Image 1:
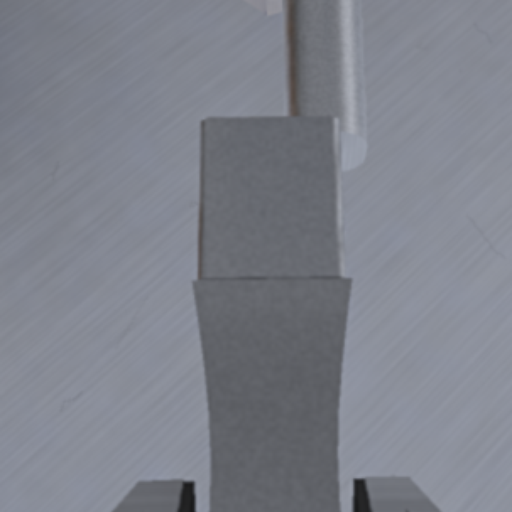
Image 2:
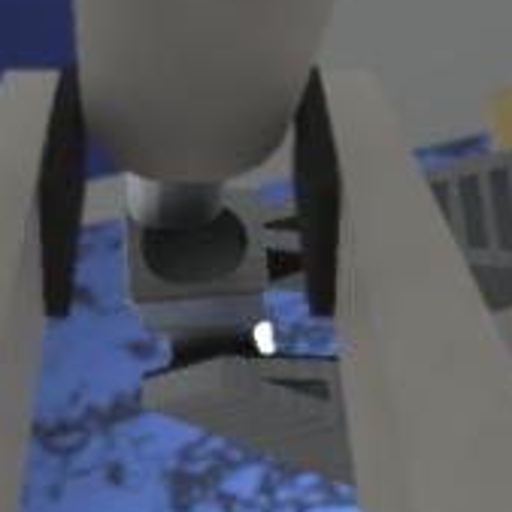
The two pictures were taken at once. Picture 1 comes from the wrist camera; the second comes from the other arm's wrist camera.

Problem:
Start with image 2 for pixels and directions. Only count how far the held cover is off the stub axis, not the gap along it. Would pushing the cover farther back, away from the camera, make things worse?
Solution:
No
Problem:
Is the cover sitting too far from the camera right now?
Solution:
No
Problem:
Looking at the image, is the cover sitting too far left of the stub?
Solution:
No
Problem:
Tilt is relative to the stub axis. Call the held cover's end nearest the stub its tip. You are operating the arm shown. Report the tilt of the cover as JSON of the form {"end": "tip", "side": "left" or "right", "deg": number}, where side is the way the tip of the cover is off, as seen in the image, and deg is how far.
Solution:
{"end": "tip", "side": "left", "deg": 7}
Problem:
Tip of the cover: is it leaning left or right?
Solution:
Left.
